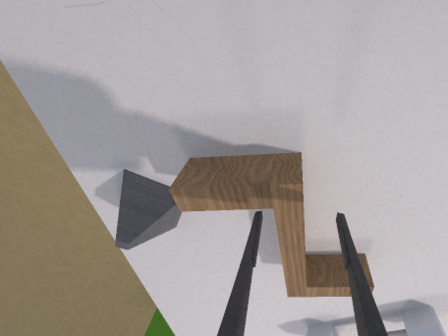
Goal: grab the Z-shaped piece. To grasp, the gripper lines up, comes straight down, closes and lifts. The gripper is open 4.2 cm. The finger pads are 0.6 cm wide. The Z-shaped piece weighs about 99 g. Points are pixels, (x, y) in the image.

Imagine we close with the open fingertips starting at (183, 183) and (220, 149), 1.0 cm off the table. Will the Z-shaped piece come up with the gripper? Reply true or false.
false
